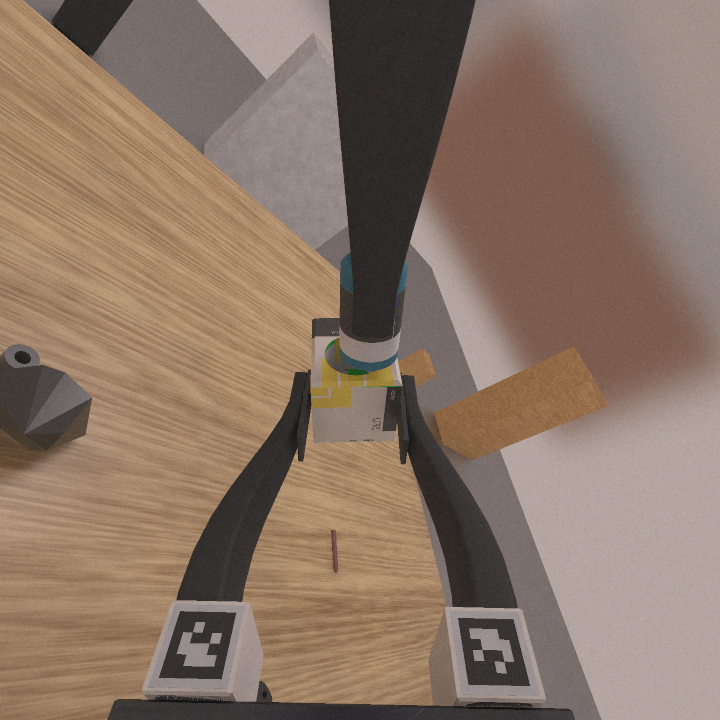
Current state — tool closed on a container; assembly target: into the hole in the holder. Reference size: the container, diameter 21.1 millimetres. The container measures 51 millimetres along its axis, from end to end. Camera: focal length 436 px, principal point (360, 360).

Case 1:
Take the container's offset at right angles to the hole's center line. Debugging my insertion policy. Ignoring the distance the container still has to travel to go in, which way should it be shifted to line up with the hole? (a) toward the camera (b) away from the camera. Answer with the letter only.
b
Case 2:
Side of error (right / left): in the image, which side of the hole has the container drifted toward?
Right
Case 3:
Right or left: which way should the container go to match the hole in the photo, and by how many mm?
Left, 5.0 mm
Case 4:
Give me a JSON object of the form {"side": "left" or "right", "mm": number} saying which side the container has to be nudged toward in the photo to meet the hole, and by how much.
{"side": "left", "mm": 5.0}
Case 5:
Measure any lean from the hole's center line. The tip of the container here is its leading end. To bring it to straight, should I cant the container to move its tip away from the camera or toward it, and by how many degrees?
Tip away from the camera, 3°
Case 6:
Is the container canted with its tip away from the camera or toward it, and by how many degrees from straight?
Tip toward the camera, 3°
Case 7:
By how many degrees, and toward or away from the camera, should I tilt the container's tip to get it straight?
3 degrees, away from the camera.
